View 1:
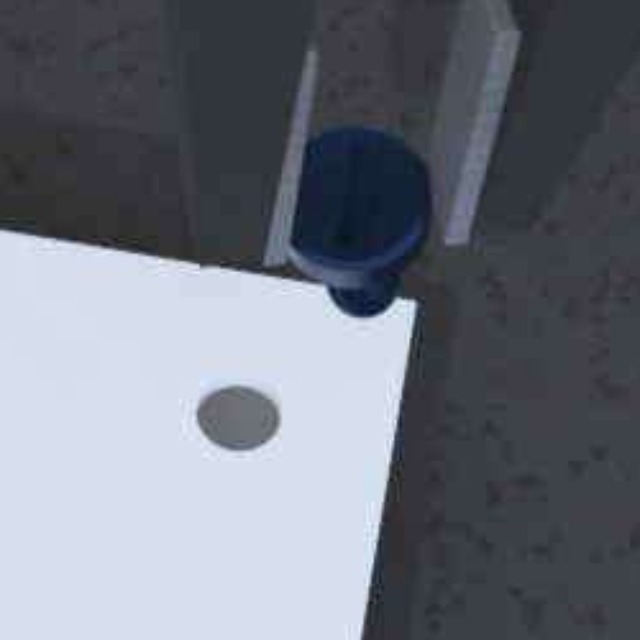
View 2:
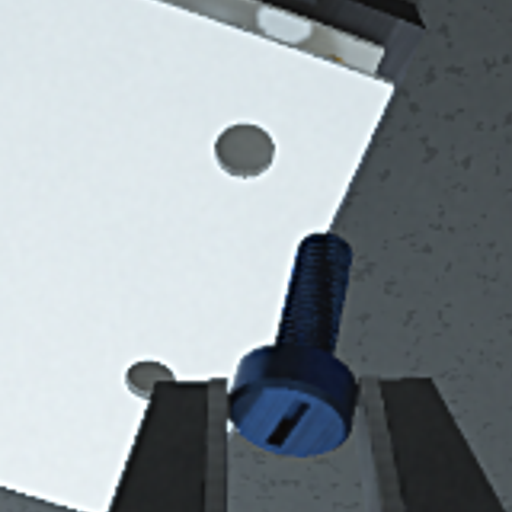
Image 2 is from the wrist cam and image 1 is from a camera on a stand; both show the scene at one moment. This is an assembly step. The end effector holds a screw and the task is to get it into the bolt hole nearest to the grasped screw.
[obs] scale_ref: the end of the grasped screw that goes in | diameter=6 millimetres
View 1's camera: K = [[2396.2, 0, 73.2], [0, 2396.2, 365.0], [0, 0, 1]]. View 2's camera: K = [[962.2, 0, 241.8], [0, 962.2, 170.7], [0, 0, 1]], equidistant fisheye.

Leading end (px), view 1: (363, 285)
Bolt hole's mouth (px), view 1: (238, 413)
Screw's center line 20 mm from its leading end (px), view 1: (352, 204)
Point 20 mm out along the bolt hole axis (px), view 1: (249, 297)
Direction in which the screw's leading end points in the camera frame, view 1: [0.16, 0.26, 0.95]
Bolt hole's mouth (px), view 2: (244, 151)
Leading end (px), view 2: (325, 251)
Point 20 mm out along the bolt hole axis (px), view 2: (237, 233)
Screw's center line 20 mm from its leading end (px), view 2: (292, 403)
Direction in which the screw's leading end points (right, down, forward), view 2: [0.21, -0.63, 0.75]
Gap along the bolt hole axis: 21.4 mm
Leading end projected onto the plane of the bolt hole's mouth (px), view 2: (318, 160)
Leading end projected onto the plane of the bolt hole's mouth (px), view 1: (342, 410)
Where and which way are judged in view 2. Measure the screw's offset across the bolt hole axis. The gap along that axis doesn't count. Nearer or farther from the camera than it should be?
farther
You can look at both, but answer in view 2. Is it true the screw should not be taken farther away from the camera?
Yes
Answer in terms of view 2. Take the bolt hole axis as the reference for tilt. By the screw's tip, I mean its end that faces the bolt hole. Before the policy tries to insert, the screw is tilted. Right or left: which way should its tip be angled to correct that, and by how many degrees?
Left, 10.2 degrees
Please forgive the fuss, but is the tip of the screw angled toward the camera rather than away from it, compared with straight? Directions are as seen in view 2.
Yes
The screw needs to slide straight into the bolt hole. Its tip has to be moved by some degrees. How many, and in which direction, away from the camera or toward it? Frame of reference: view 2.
12.6 degrees, away from the camera.
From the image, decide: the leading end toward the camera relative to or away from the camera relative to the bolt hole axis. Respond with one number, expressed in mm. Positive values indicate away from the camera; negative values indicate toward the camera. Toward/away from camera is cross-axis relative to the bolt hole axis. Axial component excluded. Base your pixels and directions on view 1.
1.7
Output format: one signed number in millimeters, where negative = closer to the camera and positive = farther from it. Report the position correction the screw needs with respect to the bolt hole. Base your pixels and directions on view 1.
-1.7
